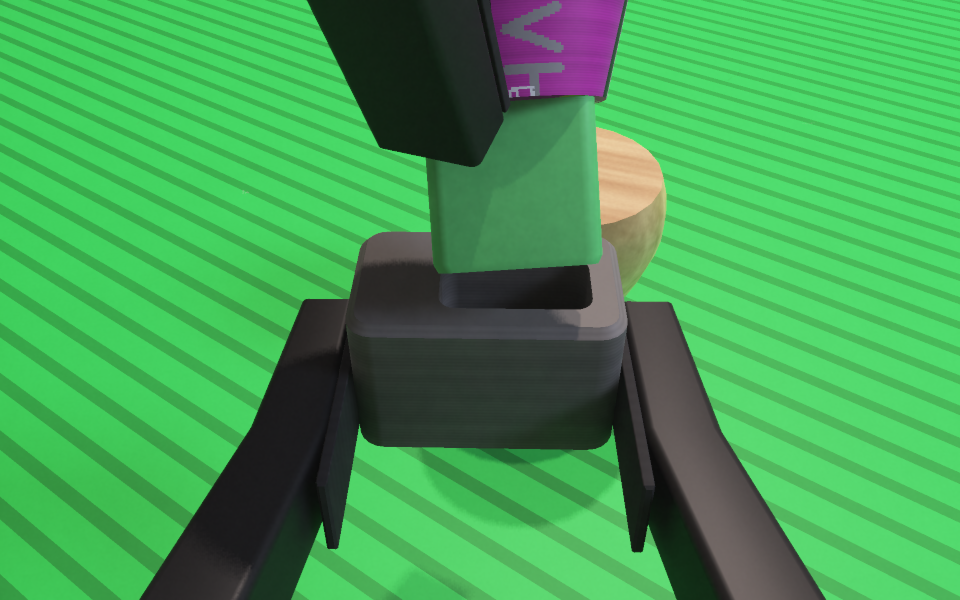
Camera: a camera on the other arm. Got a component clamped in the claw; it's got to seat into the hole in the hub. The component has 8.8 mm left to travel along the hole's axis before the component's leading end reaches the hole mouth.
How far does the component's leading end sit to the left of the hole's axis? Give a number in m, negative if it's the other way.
-0.0003
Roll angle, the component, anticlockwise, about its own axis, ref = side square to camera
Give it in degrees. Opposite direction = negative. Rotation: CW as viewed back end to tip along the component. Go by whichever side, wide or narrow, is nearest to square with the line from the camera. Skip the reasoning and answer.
-1
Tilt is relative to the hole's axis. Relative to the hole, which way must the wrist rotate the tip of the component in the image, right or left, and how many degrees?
Left, 6 degrees
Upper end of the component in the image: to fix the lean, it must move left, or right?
right
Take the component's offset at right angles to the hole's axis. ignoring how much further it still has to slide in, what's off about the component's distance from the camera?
it's too close
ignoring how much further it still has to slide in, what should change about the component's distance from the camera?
make it farther
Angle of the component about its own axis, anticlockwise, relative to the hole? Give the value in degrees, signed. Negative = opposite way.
-1
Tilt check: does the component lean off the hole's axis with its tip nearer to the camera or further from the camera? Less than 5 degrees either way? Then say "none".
nearer
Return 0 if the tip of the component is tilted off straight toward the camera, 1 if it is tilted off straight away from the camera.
0
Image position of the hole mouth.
(515, 282)
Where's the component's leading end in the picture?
(518, 266)
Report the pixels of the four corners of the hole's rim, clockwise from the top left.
(441, 257), (588, 258), (594, 309), (437, 307)
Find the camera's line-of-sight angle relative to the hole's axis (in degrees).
51 degrees
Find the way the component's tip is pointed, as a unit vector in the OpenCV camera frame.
[0.07, 0.99, 0.10]
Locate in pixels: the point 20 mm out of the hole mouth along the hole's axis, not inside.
(519, 151)
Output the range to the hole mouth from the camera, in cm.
11.4 cm
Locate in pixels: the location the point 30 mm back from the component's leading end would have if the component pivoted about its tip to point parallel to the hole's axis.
(526, 23)
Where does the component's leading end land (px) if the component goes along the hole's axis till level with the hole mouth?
(516, 320)
